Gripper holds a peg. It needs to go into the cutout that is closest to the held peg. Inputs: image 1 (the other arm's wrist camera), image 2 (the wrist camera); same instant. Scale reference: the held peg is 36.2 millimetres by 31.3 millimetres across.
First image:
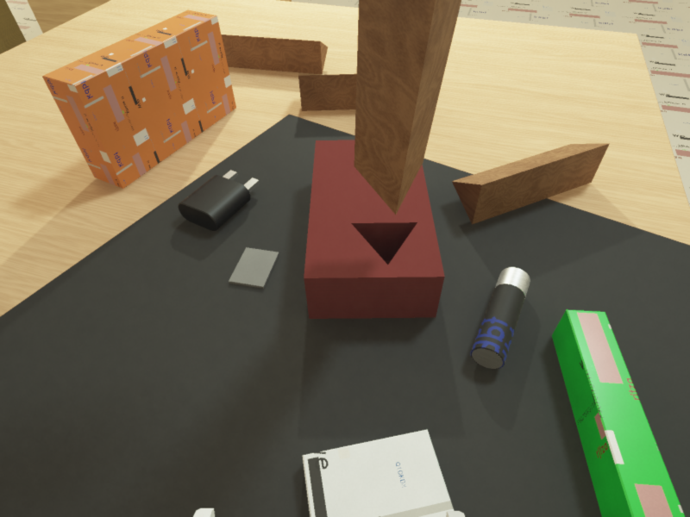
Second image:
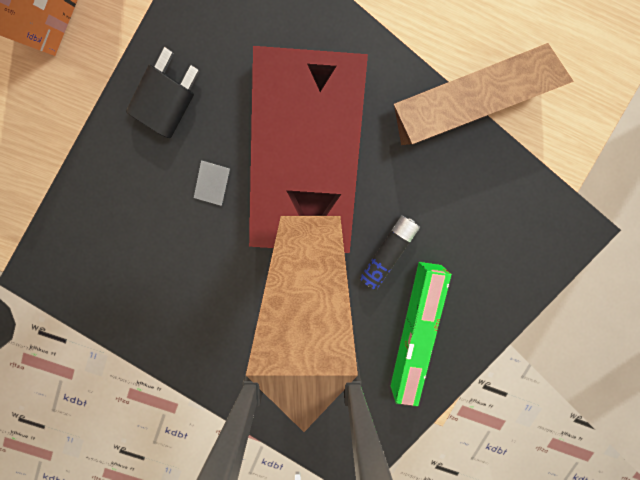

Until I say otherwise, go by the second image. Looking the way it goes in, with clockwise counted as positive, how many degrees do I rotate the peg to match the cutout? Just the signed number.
+4
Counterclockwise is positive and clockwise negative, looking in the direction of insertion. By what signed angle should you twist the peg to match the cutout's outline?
-4°
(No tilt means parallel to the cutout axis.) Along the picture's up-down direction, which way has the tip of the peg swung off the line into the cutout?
Upward
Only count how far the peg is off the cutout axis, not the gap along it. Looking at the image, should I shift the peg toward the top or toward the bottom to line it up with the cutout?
Shift it toward the top of the image.
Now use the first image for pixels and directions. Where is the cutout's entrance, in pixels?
(385, 236)
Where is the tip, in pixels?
(390, 180)
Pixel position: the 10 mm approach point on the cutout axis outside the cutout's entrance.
(386, 223)
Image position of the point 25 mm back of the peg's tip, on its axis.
(395, 147)
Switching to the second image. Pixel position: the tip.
(310, 230)
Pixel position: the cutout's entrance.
(312, 208)
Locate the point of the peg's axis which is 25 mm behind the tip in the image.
(309, 252)
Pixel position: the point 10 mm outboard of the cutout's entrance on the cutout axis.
(312, 210)
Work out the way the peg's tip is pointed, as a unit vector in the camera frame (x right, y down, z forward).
[0.00, -0.51, 0.86]
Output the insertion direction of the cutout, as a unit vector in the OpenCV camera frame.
[0.00, -0.24, 0.97]
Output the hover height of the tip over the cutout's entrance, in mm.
46.2
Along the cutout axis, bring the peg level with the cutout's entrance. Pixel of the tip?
(312, 217)
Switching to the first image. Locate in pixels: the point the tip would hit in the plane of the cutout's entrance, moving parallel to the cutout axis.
(386, 244)
